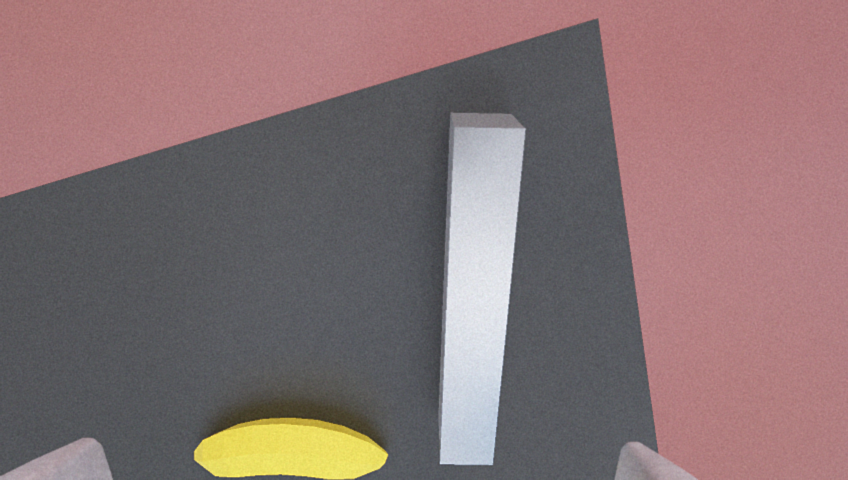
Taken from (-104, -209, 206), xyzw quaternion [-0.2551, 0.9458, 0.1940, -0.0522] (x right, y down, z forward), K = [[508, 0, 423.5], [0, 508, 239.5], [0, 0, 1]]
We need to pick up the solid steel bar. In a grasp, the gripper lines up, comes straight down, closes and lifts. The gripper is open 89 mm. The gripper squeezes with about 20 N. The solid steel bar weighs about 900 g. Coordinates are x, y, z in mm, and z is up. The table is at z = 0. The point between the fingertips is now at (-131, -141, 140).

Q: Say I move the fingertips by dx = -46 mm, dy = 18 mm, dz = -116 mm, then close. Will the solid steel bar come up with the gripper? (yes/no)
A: yes

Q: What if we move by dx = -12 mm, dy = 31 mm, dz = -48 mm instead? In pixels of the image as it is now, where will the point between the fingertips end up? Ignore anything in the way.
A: (368, 420)

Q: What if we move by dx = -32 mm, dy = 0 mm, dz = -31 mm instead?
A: (494, 415)

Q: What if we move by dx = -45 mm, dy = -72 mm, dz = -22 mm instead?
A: (771, 212)

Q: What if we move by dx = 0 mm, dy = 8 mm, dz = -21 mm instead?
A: (356, 415)

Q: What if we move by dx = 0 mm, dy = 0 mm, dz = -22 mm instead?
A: (374, 386)
